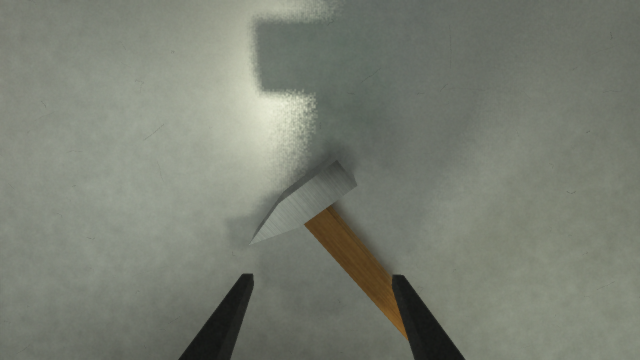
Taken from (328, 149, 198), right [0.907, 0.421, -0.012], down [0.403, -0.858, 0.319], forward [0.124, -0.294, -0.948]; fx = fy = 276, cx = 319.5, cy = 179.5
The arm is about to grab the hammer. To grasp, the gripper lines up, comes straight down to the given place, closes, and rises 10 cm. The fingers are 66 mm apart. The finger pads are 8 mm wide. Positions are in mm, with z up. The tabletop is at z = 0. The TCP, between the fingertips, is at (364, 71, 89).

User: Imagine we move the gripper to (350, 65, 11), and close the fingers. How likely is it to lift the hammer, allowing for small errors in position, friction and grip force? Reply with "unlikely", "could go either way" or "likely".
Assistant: could go either way
